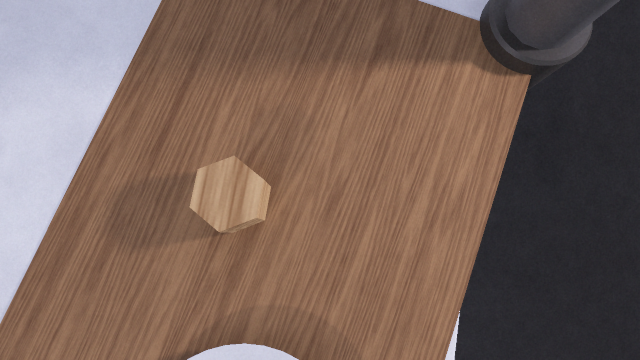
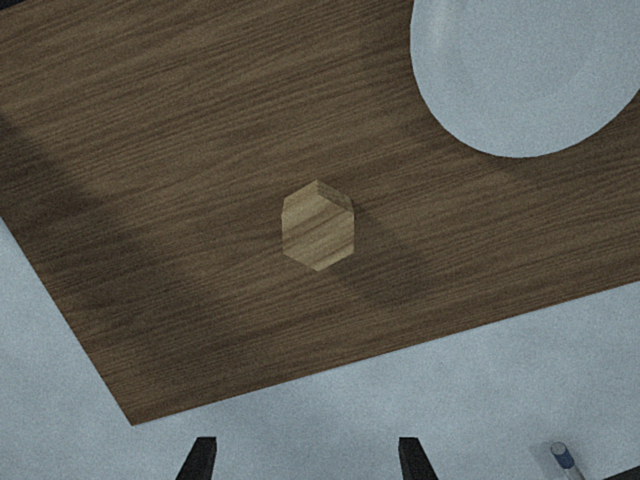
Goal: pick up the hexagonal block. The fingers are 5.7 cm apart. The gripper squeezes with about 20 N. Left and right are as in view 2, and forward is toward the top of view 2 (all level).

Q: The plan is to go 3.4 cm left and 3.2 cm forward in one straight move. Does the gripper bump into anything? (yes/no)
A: no
